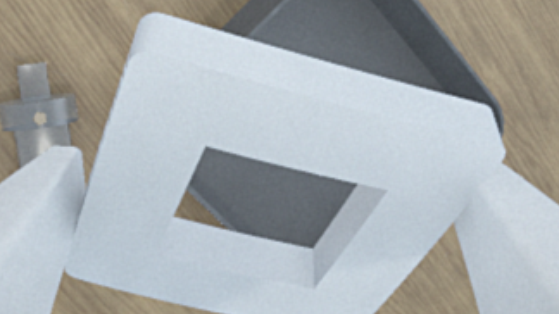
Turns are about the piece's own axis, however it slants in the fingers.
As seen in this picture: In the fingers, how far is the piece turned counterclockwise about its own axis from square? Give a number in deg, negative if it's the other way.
-19.9
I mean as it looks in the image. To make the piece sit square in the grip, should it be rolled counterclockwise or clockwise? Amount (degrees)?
Counterclockwise, 19.9°
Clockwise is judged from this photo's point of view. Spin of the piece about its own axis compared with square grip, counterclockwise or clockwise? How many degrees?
Clockwise, 19.9°
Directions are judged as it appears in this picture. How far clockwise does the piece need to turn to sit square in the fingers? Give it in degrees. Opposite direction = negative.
-19.9
